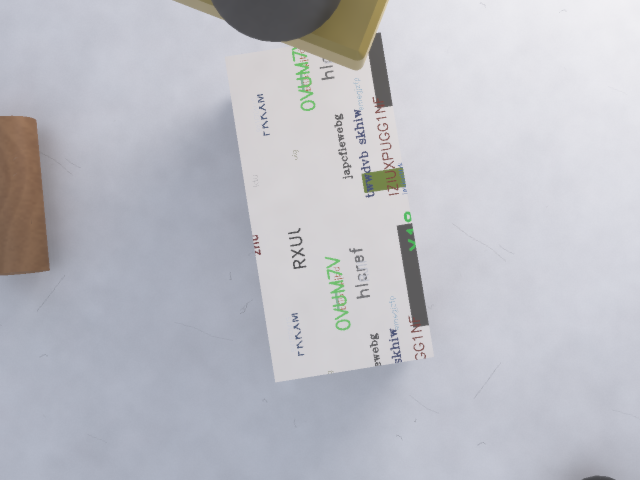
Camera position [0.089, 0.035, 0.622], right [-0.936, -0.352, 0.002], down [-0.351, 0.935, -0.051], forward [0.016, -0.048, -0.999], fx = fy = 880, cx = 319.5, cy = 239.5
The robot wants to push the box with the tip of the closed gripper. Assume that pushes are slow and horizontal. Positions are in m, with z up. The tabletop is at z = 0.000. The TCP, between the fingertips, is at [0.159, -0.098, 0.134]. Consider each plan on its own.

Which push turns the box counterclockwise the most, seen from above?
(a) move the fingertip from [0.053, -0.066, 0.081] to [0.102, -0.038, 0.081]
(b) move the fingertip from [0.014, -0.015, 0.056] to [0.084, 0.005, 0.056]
(a)
